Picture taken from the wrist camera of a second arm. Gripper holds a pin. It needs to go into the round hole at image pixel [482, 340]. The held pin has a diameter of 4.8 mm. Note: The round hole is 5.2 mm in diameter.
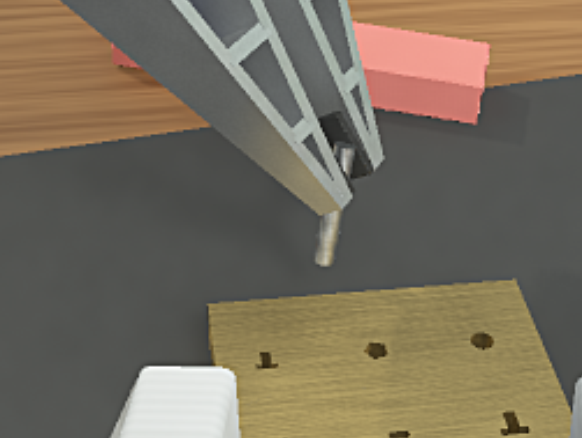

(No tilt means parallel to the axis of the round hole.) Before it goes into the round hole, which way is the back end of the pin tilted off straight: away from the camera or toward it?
The back end is tilted 17.9° away from the camera.
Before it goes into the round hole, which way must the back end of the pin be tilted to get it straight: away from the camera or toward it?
The back end must be tilted 17.9° toward the camera.
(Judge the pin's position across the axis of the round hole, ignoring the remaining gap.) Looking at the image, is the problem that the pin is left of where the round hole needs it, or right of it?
It's left of it.
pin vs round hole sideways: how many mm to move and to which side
37.2 mm, right
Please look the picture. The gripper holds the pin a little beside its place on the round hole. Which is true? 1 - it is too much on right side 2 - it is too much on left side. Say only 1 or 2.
2
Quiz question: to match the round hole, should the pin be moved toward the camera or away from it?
Toward it
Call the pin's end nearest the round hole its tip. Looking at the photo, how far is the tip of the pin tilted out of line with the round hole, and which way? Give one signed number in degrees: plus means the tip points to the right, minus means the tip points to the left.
-4.9°
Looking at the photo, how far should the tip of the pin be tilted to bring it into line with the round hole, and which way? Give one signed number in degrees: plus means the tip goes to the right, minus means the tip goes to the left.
4.9°
